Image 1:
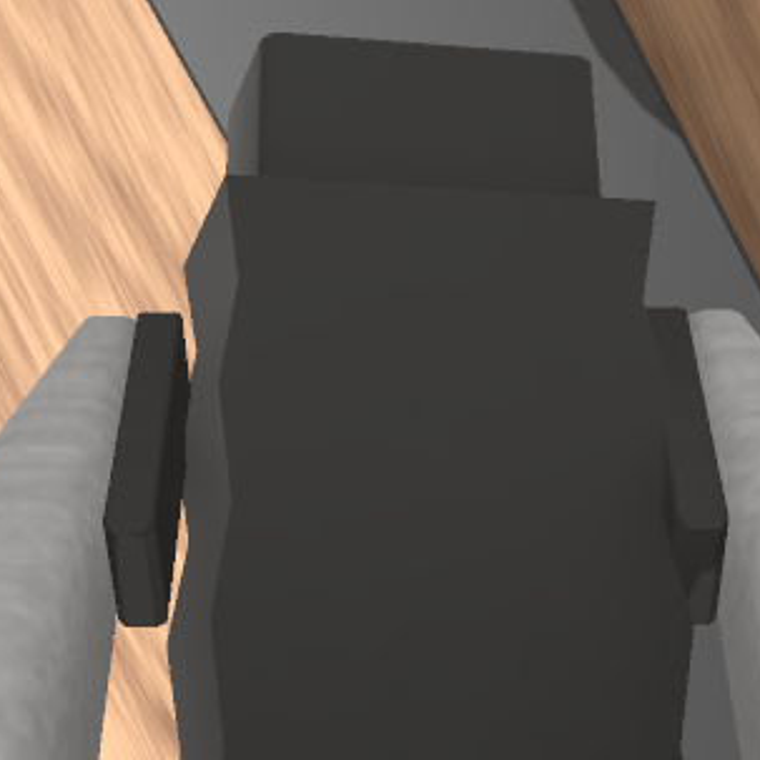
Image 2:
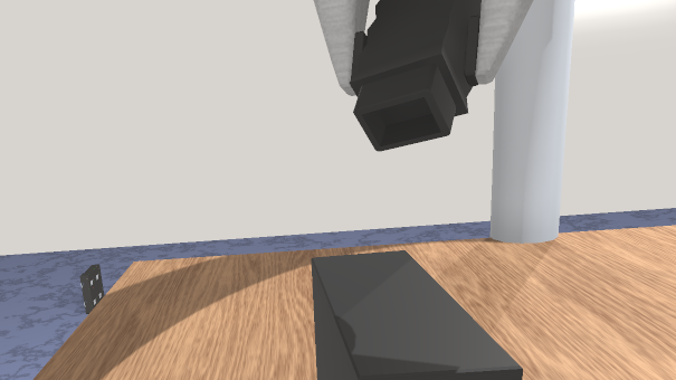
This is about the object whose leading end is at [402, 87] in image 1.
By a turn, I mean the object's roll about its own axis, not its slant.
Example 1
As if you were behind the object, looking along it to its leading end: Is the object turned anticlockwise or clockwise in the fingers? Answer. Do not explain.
Clockwise
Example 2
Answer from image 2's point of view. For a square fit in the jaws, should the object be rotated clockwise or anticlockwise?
Clockwise
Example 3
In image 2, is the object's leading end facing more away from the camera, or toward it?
Toward
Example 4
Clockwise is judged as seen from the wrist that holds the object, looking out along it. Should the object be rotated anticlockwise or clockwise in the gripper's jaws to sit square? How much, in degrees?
13.7° anticlockwise
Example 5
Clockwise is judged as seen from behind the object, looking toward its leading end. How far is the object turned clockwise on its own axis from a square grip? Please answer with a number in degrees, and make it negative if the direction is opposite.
13.7
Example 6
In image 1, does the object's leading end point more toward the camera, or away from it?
Away
